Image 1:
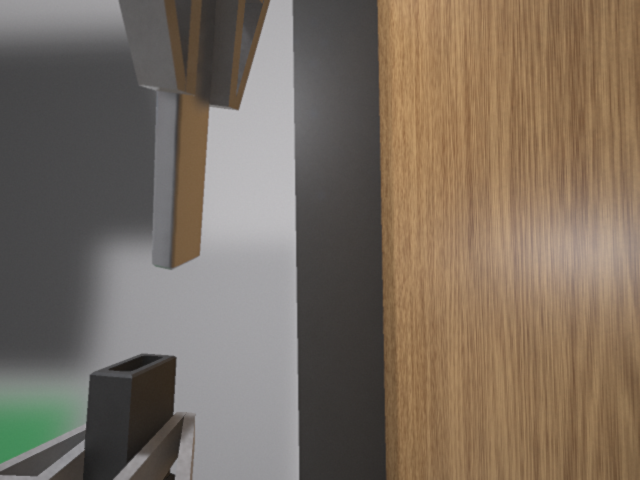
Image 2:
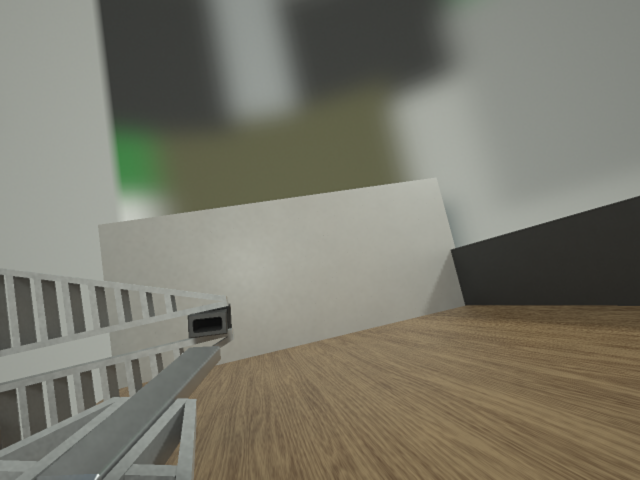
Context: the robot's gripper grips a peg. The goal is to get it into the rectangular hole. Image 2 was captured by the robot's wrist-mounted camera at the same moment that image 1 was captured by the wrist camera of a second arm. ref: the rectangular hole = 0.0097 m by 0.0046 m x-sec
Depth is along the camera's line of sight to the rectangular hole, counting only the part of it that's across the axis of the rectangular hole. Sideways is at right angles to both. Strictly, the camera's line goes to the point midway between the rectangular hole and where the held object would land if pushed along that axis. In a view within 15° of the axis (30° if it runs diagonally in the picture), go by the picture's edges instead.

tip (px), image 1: (177, 261)
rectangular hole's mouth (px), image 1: (137, 362)
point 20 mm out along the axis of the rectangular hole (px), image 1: (144, 252)
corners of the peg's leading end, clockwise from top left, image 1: (154, 266), (182, 254), (197, 257), (171, 270)
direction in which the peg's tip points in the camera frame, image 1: [-0.15, 0.96, 0.24]
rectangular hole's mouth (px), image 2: (207, 324)
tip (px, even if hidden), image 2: (205, 353)
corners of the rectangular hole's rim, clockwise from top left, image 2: (192, 319), (222, 316), (222, 329), (193, 333)
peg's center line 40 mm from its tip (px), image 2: (118, 440)
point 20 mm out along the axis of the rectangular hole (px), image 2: (203, 330)
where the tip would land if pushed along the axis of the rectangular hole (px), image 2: (209, 344)
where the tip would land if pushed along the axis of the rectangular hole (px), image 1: (171, 365)
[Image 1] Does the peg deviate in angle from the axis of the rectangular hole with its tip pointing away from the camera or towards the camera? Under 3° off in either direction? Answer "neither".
away
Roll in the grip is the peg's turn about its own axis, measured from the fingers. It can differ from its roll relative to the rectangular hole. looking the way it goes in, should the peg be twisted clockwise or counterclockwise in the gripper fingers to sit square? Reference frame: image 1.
clockwise
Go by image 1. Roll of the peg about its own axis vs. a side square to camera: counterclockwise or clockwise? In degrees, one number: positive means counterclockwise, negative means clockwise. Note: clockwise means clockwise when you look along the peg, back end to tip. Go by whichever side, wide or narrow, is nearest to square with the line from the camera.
-32.4
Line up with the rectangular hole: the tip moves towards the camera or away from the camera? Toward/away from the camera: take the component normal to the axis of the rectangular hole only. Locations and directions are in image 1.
away
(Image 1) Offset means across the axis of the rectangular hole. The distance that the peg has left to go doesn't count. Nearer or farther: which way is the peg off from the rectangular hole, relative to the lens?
Nearer
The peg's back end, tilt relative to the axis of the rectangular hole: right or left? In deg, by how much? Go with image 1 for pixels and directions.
left, 1.3°
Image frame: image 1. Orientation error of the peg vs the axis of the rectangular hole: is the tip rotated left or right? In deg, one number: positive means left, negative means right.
-1.3
